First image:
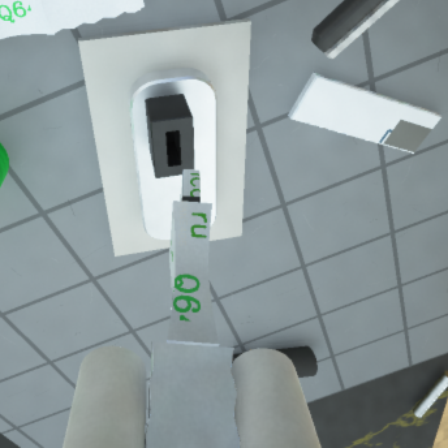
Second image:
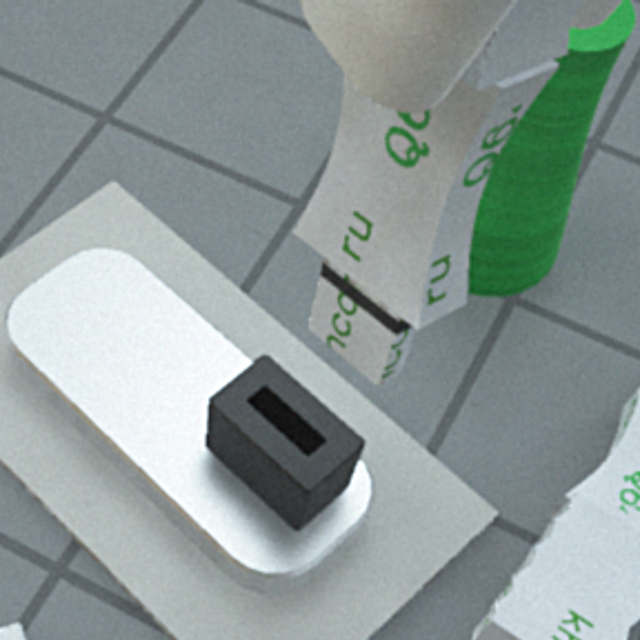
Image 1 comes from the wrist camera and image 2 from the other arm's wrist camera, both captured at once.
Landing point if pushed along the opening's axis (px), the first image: (171, 128)
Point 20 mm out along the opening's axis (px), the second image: (301, 349)
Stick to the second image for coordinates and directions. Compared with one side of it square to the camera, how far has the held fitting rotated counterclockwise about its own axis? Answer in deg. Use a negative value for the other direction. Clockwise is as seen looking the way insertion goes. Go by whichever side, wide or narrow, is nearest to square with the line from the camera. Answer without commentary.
-34
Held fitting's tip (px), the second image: (353, 351)
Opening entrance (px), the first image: (173, 149)
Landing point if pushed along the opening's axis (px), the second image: (323, 451)
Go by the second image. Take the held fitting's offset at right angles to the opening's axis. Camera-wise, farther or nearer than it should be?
Nearer
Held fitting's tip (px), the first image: (189, 187)
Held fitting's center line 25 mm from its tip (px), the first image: (189, 273)
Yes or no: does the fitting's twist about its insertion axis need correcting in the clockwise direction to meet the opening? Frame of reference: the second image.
No
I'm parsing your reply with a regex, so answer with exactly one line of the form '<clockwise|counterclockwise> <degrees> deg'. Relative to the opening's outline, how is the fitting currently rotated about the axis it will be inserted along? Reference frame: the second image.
clockwise 5 deg
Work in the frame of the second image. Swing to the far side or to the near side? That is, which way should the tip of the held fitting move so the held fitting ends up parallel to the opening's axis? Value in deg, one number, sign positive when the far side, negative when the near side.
+14
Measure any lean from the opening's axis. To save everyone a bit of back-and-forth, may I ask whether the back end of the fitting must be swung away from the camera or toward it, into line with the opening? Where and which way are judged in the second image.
Toward
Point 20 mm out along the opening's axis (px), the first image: (185, 189)
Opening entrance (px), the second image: (286, 420)
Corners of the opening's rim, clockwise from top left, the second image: (244, 400), (265, 384), (328, 440), (308, 457)
